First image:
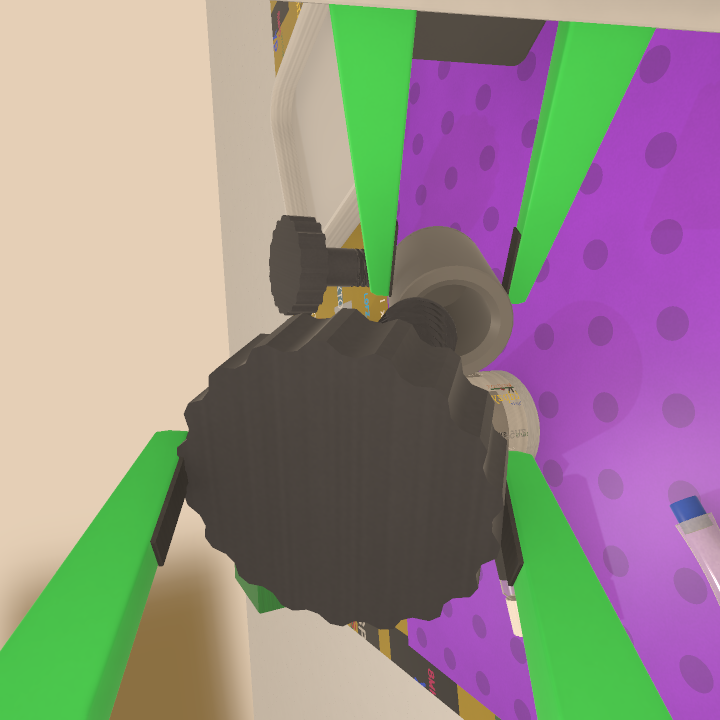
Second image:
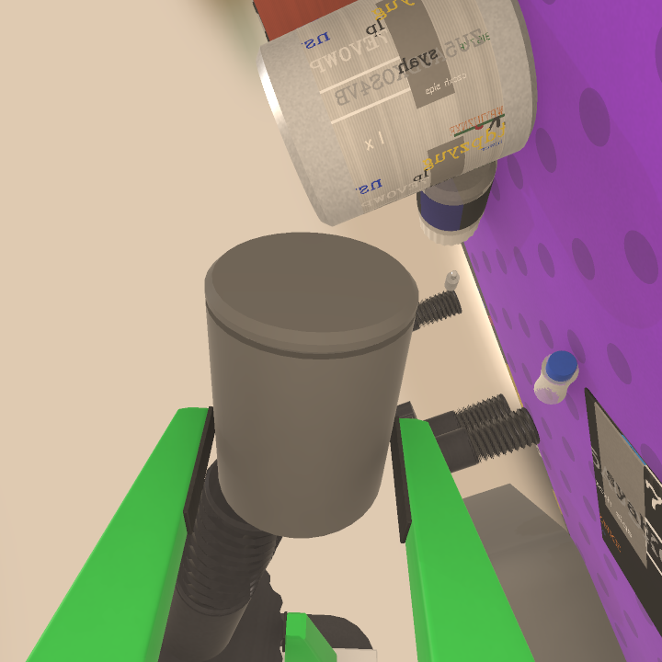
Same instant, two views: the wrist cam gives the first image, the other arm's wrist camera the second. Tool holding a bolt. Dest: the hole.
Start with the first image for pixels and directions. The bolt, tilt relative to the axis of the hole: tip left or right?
Right
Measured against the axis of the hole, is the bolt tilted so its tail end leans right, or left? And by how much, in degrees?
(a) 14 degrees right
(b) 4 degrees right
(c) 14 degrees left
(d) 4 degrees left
c
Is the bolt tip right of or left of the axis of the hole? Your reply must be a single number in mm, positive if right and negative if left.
-8.7
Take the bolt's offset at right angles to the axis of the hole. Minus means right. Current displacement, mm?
8.7 mm
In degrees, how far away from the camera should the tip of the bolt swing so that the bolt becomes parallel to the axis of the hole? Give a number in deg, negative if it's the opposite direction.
-8
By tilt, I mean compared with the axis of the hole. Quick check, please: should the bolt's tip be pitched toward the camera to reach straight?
Yes
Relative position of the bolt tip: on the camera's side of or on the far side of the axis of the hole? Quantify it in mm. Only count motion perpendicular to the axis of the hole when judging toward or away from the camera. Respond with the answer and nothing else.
Camera's side, 3.2 mm
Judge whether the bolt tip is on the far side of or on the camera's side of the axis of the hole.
Camera's side
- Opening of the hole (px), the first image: [452, 325]
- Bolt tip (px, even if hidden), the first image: [418, 333]
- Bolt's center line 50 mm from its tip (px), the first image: [362, 436]
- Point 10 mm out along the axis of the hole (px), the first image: [457, 341]
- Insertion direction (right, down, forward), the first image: [0.01, -0.45, 0.89]
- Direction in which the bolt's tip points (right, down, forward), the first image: [0.28, -0.38, 0.88]
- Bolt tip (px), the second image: [253, 485]
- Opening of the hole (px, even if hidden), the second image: [301, 466]
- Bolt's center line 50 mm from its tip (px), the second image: [200, 611]
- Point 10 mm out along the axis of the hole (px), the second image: [298, 498]
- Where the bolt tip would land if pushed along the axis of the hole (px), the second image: [253, 463]
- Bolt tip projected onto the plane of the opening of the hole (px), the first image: [416, 323]
